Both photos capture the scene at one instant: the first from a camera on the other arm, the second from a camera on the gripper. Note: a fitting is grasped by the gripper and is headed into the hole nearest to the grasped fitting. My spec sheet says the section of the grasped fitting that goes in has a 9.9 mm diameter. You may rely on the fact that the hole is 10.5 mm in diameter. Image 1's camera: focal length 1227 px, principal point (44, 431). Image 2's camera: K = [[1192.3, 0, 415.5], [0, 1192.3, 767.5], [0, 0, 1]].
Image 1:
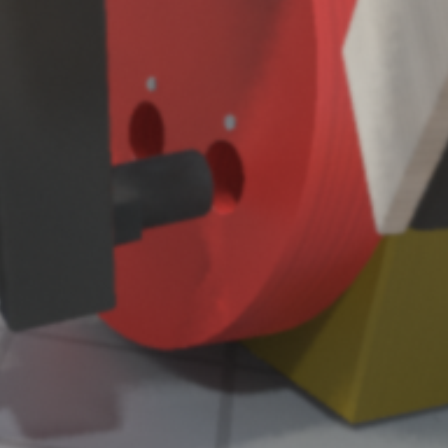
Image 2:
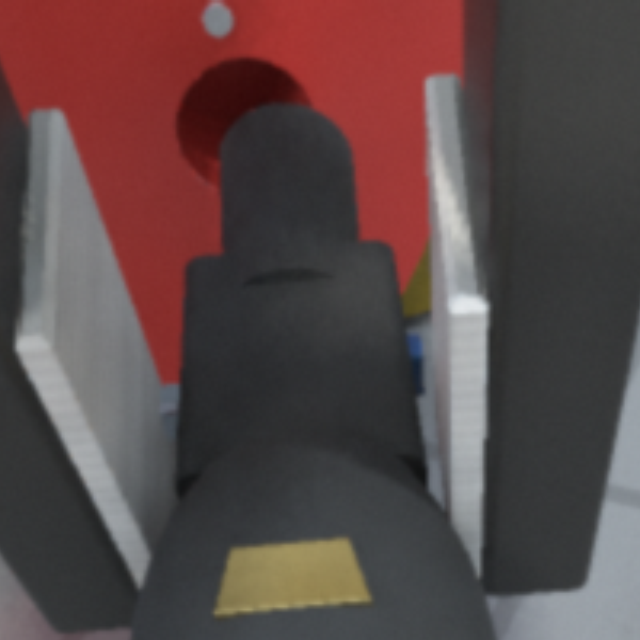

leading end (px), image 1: (200, 182)
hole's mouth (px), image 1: (222, 176)
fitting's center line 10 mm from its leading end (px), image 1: (135, 196)
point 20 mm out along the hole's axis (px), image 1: (107, 186)
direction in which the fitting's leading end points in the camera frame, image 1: [0.95, -0.24, 0.21]
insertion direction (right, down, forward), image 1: [0.88, -0.16, 0.45]
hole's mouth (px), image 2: (246, 130)
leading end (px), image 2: (286, 158)
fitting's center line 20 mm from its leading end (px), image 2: (299, 380)
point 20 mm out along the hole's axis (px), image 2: (293, 288)
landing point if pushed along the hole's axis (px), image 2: (273, 118)
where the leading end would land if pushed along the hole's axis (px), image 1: (231, 179)

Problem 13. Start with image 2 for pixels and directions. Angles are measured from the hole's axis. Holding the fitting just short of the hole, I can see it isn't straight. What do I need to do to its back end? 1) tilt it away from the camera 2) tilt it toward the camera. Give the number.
2

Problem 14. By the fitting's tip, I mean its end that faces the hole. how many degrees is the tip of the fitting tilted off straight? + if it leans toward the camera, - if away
+10.6°

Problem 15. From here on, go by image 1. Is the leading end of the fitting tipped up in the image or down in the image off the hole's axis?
up

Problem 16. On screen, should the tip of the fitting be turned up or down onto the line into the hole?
down
